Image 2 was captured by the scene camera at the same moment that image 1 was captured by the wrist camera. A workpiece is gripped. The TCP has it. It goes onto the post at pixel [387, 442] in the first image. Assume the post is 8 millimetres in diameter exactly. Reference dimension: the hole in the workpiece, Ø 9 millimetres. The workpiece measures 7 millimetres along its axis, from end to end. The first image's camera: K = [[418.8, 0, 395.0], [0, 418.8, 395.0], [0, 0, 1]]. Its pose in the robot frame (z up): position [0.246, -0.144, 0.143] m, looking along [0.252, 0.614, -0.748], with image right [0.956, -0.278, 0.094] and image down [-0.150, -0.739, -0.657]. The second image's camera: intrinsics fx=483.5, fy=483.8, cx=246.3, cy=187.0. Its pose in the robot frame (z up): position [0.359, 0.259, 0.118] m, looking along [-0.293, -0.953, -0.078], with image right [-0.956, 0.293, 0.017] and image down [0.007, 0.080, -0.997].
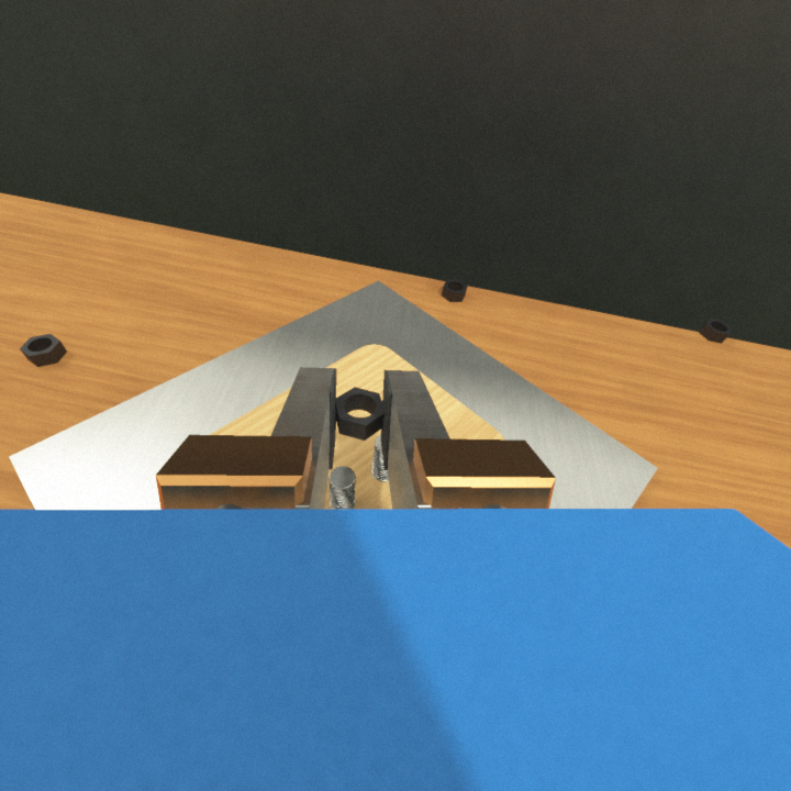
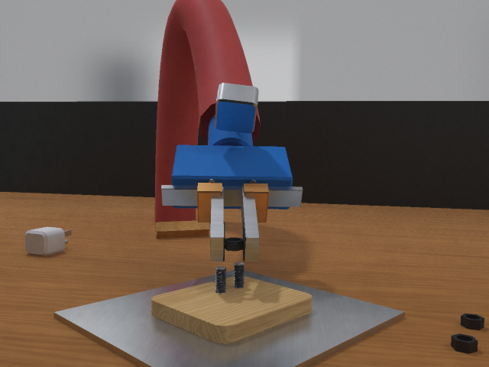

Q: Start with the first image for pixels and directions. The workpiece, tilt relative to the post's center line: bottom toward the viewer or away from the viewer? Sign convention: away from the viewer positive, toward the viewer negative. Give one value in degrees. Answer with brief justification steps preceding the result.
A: If it were straight, the workpiece would be seen about 38° from end-on
It's seen about 41° from end-on
Its rear end leans 41 - 38 = 3° away from the viewer, so its bottom points toward the viewer
Answer: -3

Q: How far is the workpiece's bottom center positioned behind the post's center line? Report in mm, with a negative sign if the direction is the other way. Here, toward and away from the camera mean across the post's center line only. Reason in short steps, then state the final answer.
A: The first image: bottom at (359, 421), post at (387, 442)
The second image: bottom at (234, 248), post at (221, 267)
Let g be the gap along the axis, d the offset away from the first image's camera, and s the offset to the right in the first image
s ≈ -9.0 mm
In the first image it looks 4.9 mm out along the axis: 0.57 g + 0.82 d + 0.05 s = 4.9
In the second image it looks 13.4 mm out along the axis: 0.97 g - 0.24 d + 0.02 s = 13.4
Solving: g = 13.3 mm, d = -2.7 mm
Answer: -2.7
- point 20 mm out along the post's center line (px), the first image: (392, 401)
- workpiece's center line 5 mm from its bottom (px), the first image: (359, 409)
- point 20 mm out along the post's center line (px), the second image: (221, 239)
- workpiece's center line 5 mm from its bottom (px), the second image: (234, 242)
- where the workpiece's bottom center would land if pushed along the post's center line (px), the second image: (233, 266)
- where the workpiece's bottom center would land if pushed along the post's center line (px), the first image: (357, 447)
